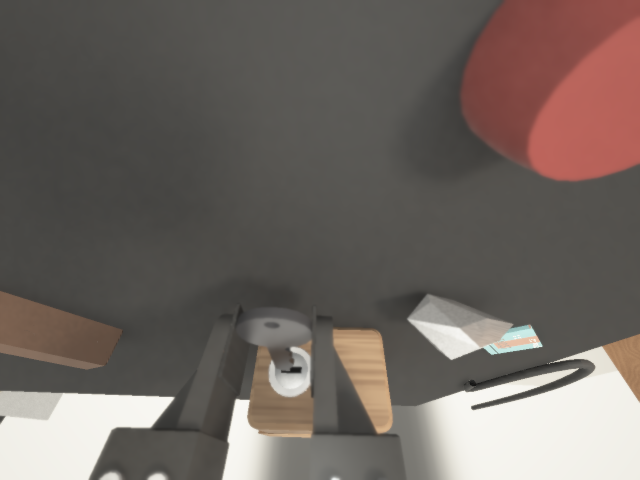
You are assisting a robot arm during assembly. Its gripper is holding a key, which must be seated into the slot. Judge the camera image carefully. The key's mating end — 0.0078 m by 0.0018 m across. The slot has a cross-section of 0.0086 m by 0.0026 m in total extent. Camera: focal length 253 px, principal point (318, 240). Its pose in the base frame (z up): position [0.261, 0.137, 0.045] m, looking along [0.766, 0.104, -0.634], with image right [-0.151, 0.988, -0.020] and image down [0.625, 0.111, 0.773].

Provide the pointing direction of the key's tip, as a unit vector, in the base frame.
[0.99, 0.14, 0.04]
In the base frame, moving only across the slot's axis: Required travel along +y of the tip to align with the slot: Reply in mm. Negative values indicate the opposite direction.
1
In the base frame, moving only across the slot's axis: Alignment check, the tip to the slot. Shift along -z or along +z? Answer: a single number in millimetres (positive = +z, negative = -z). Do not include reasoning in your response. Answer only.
-2
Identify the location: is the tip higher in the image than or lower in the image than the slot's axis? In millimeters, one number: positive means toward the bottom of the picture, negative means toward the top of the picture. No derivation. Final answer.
2
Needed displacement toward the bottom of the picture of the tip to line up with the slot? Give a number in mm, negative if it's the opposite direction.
-2
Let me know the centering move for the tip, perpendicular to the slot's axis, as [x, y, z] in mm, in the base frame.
[-0.1, 0.7, -1.6]
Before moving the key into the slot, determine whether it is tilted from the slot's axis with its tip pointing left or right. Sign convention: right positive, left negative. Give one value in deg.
0
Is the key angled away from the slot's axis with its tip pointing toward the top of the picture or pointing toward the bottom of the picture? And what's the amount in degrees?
2° down
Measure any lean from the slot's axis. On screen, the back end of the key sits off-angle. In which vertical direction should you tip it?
Down
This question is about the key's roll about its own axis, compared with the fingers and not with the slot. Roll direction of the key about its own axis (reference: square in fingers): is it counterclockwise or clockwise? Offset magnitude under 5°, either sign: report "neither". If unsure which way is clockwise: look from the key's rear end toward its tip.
neither
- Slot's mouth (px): (291, 369)
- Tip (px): (287, 368)
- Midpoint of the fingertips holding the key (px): (280, 319)
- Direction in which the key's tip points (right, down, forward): [-0.01, 0.67, 0.75]
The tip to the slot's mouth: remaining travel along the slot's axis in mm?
Unclear when looking along the axis: probably 4 to 17 mm. A look from the side would settle it.
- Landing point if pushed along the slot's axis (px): (289, 374)
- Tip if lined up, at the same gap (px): (289, 363)
